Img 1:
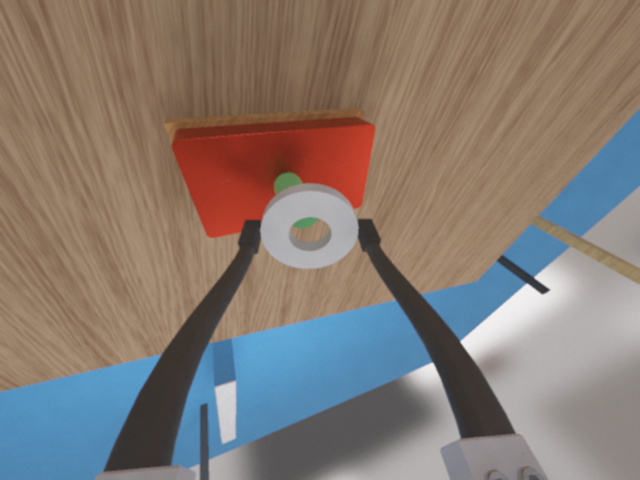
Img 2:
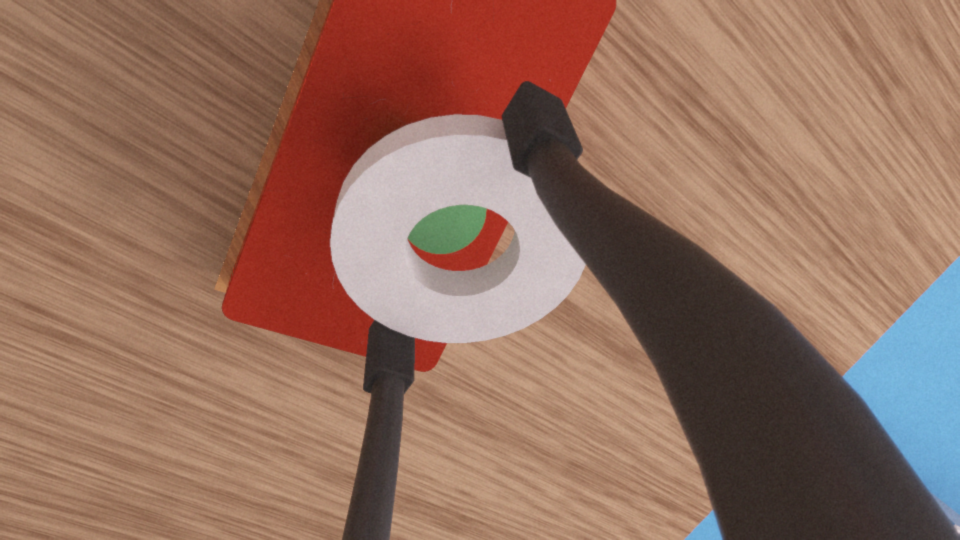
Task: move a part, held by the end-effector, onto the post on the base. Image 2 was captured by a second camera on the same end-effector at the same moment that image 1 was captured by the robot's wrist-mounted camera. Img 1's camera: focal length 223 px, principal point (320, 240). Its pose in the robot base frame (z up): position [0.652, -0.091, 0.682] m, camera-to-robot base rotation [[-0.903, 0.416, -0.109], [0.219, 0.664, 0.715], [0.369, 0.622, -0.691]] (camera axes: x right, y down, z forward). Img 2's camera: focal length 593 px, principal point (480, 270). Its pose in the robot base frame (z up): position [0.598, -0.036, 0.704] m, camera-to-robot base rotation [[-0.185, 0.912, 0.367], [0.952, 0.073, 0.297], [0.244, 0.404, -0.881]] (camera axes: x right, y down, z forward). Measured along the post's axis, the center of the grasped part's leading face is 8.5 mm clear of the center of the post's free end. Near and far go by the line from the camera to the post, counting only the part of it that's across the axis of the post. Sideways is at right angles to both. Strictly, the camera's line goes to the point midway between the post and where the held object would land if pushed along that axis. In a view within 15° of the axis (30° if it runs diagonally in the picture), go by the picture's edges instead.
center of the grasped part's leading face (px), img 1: (309, 226)
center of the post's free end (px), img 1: (304, 215)
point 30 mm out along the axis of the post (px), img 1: (323, 245)
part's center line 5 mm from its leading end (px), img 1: (309, 231)
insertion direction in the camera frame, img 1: [-0.37, -0.62, 0.69]
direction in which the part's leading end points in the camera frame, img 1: [-0.07, -0.63, 0.77]
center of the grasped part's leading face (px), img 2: (460, 228)
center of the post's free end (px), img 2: (443, 213)
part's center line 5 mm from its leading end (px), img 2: (461, 241)
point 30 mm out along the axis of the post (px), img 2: (473, 262)
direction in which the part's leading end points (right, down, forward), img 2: [-0.07, -0.63, 0.77]
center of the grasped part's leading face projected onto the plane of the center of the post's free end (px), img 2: (453, 216)
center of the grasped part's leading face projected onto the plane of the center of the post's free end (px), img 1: (305, 218)
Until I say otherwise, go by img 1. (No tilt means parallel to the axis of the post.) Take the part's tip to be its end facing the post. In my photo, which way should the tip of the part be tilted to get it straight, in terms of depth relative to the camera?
Toward the camera
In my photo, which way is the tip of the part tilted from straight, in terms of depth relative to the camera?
Away from the camera
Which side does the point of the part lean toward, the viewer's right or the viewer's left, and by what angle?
The viewer's right, 15°
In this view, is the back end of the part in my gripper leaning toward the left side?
Yes
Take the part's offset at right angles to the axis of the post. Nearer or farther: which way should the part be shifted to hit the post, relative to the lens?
Nearer
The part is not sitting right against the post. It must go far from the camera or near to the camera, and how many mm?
Near to the camera, by 2.3 mm.
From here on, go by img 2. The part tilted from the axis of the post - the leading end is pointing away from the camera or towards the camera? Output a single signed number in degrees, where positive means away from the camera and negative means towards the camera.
-9
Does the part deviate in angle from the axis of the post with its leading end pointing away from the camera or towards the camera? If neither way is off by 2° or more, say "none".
towards
